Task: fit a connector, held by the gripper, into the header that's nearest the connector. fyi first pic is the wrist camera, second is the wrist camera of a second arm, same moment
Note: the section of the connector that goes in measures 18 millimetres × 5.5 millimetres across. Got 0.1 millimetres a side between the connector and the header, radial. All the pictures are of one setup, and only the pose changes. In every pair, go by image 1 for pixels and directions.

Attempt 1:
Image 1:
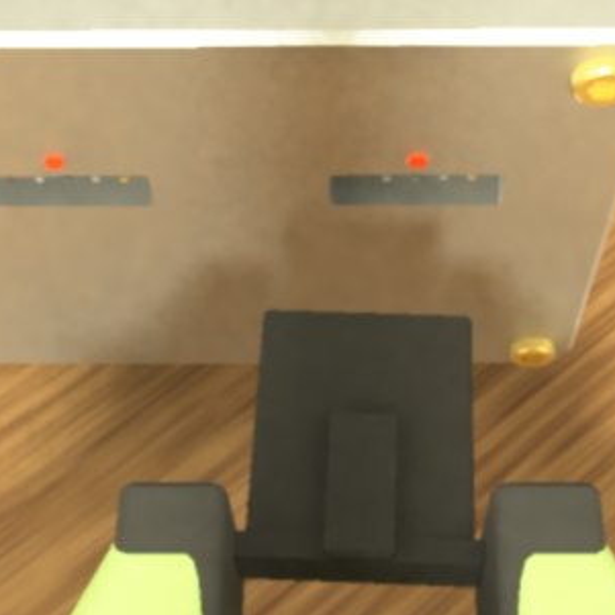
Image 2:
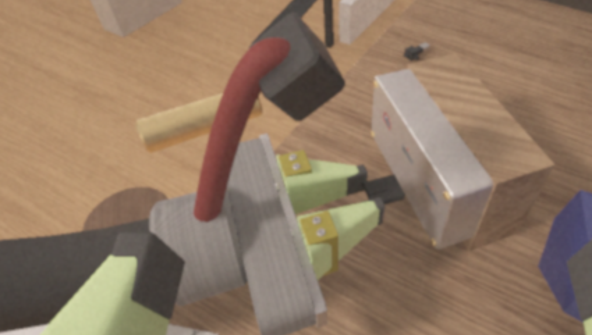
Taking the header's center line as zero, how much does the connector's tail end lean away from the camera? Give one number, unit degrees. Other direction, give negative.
0

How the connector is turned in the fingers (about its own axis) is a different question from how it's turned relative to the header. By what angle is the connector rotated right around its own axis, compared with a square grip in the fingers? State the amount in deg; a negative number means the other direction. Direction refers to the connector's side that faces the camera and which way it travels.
0

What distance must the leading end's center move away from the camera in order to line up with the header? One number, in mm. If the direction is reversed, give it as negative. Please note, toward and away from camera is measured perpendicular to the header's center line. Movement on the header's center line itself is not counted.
+11

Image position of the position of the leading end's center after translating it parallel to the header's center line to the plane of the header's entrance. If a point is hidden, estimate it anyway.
(365, 126)

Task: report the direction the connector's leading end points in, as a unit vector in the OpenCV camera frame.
[0.04, -0.84, 0.54]

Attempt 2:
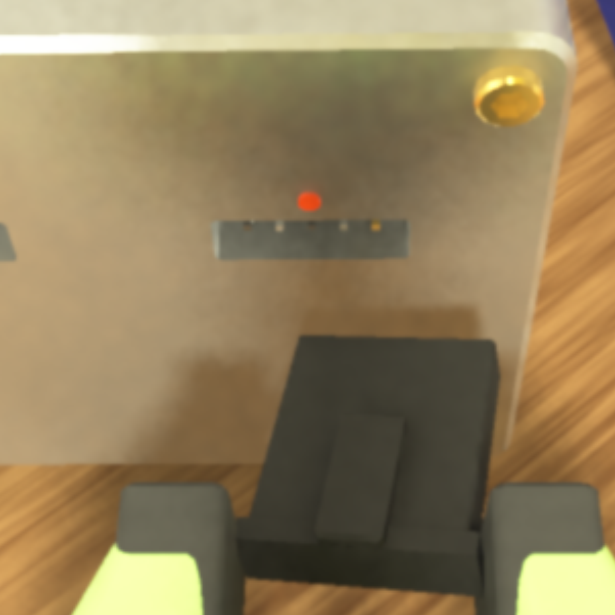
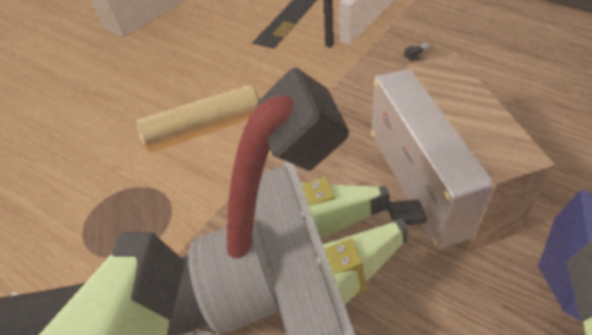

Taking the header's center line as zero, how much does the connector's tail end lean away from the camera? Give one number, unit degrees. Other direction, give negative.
-6

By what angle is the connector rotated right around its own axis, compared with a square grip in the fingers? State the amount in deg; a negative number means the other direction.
-10

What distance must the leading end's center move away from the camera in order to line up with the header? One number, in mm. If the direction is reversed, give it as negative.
-5

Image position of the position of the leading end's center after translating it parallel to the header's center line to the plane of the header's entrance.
(396, 272)

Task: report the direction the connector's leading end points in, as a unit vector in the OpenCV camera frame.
[0.19, -0.68, 0.71]
